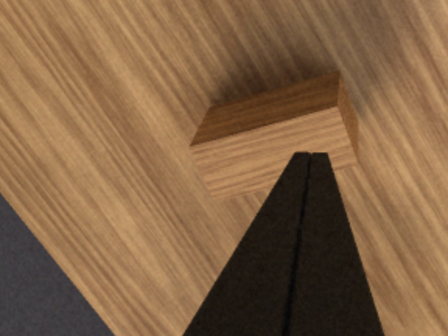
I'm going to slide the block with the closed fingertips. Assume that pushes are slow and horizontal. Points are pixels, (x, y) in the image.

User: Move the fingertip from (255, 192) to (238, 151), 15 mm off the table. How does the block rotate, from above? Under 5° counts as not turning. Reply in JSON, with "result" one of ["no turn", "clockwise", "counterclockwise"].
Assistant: {"result": "clockwise"}
